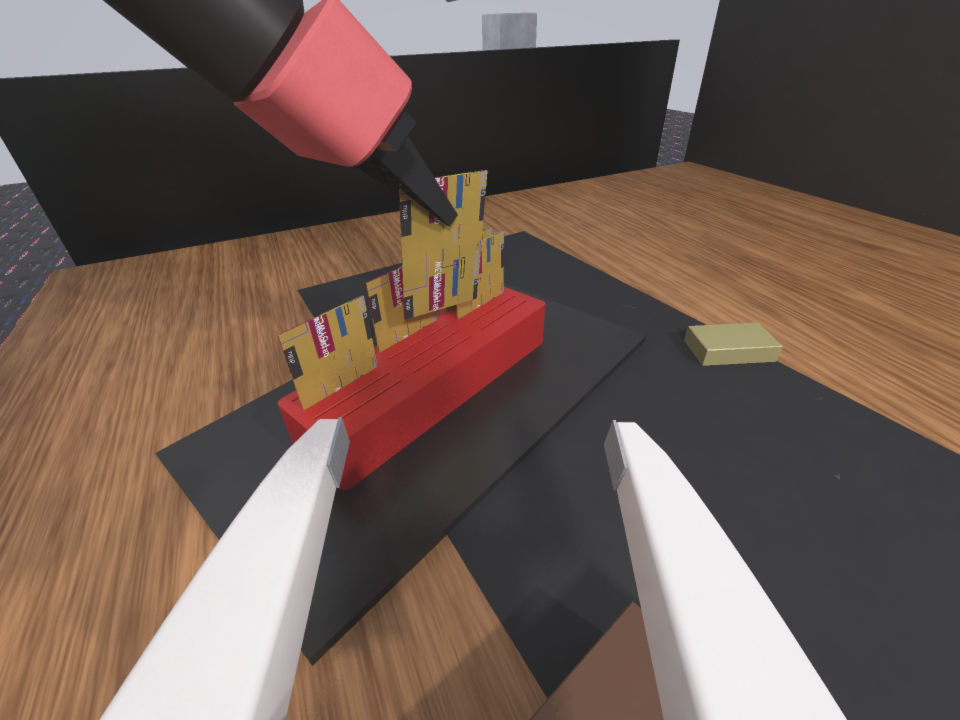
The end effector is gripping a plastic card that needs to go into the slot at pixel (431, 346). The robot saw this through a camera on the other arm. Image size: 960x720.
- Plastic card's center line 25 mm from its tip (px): [442, 275]

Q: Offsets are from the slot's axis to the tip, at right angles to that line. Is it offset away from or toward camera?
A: Away

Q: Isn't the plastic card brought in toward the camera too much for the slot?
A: No
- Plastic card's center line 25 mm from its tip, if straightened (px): [438, 273]
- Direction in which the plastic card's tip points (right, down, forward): [-0.07, 0.76, 0.65]

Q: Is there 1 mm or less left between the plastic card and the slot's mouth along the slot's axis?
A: No

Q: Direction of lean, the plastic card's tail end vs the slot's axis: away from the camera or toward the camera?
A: Toward

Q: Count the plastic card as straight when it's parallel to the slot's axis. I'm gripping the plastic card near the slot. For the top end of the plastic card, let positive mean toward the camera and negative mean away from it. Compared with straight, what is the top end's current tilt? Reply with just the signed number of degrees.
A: 5

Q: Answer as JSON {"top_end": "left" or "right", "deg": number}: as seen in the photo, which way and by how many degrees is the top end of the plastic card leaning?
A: {"top_end": "right", "deg": 5}

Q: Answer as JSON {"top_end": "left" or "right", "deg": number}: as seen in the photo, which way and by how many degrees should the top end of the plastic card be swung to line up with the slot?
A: {"top_end": "left", "deg": 5}
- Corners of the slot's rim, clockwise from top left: [401, 364], [457, 330], [458, 330], [403, 365]

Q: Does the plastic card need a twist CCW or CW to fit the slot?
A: It needs a 16° twist CCW.

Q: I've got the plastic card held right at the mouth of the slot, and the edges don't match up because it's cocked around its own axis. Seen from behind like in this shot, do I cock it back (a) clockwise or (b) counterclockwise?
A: b
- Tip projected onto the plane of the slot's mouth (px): [444, 342]

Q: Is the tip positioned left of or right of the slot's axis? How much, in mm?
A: 9.1 mm right
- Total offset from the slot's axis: 9.9 mm
